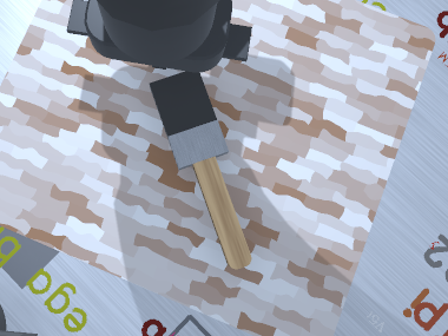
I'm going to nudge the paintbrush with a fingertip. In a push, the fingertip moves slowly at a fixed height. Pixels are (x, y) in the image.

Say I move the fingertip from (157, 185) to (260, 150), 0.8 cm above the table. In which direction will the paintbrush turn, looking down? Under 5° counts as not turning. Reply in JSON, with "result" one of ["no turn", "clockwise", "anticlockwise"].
{"result": "anticlockwise"}
